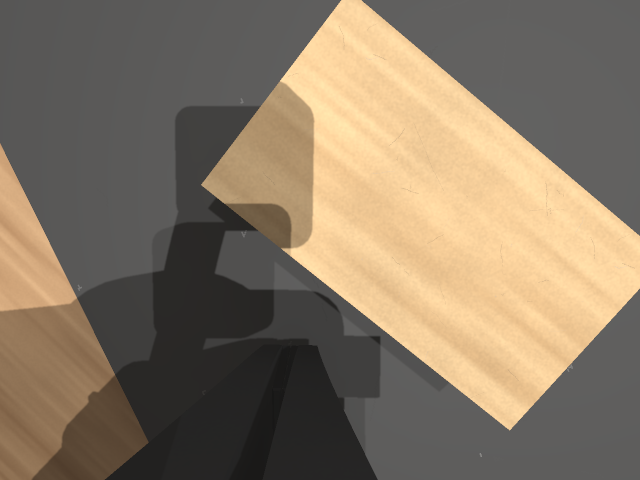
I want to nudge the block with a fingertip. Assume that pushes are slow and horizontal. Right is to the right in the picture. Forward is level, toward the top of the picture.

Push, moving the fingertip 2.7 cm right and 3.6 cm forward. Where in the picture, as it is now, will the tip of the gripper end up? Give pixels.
(382, 249)

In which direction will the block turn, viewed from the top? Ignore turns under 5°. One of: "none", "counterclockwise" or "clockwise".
none
